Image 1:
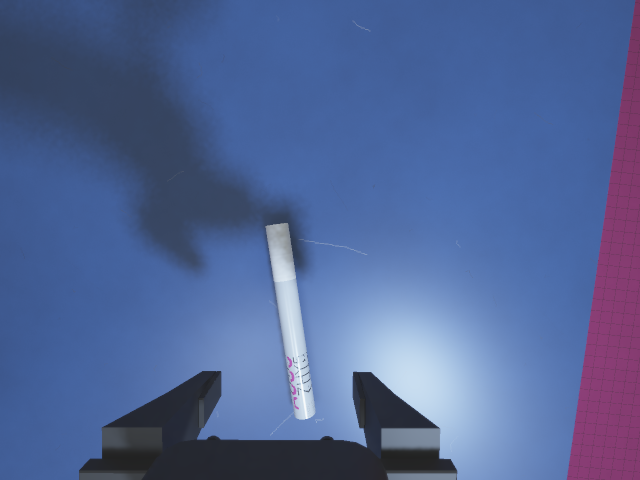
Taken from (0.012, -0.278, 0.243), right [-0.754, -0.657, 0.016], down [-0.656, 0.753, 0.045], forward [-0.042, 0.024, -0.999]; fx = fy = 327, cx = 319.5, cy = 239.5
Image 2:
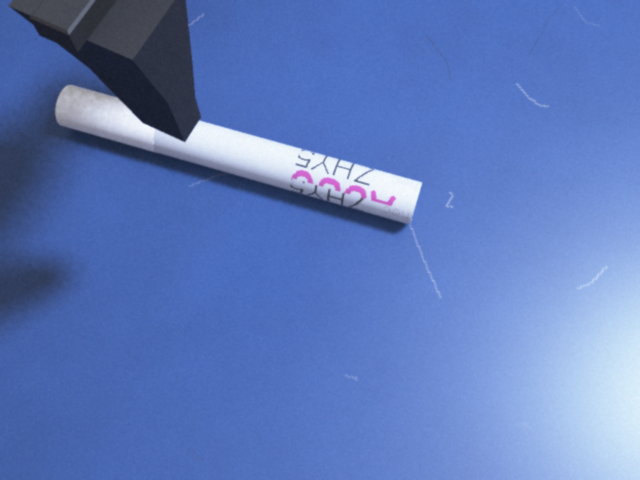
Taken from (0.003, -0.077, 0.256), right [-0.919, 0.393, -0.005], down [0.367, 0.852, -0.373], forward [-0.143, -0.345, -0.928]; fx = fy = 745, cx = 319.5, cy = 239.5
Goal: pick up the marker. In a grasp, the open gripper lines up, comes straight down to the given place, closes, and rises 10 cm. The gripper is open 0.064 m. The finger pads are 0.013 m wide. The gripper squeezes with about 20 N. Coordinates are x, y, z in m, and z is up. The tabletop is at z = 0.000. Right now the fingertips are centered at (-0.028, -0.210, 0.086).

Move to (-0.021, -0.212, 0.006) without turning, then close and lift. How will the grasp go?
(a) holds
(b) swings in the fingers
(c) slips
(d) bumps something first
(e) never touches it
a

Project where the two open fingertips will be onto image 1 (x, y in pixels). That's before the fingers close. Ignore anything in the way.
(245, 322) and (333, 322)

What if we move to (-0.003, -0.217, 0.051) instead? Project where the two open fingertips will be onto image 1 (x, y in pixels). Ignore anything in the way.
(212, 319) and (321, 320)

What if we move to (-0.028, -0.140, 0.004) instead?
(191, 399) and (277, 400)

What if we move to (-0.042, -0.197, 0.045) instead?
(242, 381) and (346, 381)

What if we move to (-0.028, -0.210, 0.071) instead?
(229, 369) and (349, 370)
